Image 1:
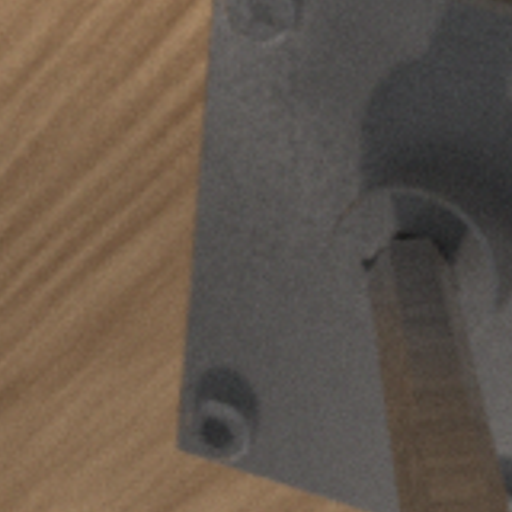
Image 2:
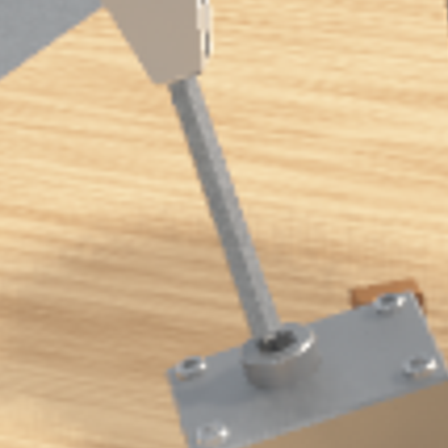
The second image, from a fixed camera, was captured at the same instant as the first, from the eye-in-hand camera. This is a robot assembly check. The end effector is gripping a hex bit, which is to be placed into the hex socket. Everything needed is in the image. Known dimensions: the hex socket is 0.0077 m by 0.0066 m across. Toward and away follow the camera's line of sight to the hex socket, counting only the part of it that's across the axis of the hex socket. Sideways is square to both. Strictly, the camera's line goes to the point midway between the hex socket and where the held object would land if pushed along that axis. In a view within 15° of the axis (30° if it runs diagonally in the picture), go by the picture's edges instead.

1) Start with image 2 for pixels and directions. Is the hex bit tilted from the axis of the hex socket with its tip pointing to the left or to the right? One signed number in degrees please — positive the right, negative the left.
1

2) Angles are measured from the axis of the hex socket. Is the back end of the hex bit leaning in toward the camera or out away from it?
away

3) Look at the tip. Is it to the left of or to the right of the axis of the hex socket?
left

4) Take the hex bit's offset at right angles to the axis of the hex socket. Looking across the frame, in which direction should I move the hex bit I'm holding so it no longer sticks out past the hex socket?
To the right.

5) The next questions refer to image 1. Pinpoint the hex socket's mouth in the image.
[410, 274]

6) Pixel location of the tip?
[409, 269]

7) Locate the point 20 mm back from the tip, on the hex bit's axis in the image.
[433, 397]

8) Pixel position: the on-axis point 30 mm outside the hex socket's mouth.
[223, 447]

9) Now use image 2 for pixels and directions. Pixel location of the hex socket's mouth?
[276, 342]

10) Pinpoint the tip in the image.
[267, 336]

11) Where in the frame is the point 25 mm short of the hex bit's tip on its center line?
[227, 216]

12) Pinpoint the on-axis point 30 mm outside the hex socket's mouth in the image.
[235, 210]

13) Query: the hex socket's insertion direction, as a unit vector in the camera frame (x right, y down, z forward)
[0.27, 0.89, 0.36]

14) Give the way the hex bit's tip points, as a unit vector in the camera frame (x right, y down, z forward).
[0.32, 0.94, -0.13]

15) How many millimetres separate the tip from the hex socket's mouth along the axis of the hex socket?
1.5 mm

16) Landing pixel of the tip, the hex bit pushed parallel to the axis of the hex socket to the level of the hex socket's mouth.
[269, 343]

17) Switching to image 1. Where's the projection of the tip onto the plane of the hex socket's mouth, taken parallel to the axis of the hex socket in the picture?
[416, 262]

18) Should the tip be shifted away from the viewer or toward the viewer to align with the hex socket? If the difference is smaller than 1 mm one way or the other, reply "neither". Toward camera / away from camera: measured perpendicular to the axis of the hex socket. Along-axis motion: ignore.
away

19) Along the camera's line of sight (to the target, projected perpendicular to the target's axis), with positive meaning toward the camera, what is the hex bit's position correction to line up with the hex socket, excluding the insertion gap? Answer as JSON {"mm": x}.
{"mm": -1.2}
